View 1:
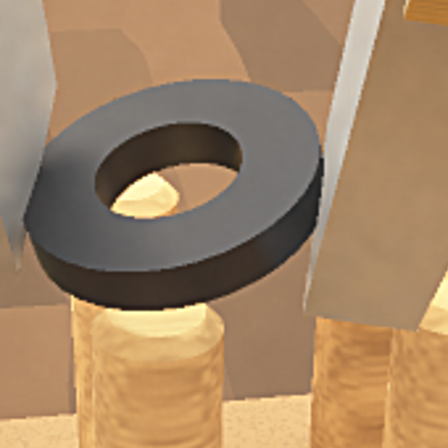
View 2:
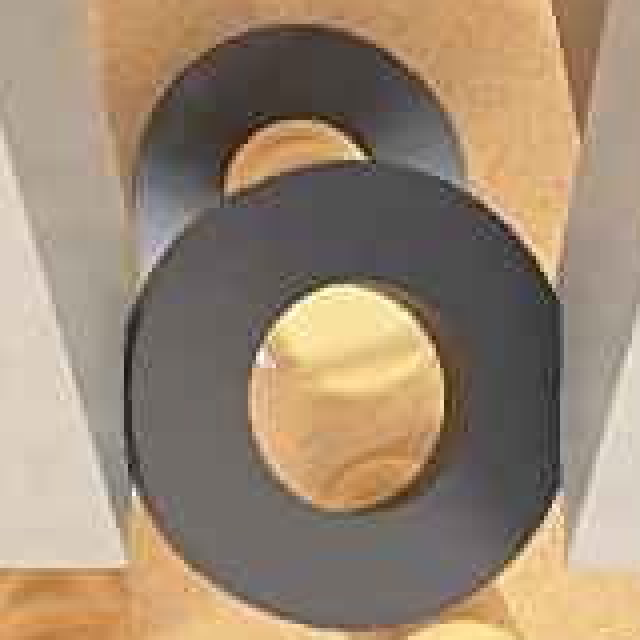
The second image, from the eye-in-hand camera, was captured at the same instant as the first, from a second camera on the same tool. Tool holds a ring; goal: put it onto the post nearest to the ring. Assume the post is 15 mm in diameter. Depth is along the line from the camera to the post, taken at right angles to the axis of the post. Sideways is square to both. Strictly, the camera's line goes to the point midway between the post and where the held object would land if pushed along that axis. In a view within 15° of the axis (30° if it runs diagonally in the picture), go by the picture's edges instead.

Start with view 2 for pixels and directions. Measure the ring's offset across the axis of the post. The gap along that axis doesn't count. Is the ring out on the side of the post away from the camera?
Yes
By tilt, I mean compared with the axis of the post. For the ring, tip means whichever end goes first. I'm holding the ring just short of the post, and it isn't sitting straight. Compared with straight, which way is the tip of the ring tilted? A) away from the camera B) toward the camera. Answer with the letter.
A
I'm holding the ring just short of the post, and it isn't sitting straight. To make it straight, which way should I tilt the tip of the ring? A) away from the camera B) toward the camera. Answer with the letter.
B
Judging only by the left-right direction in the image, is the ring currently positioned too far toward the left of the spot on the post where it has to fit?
Yes
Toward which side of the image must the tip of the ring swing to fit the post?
Right
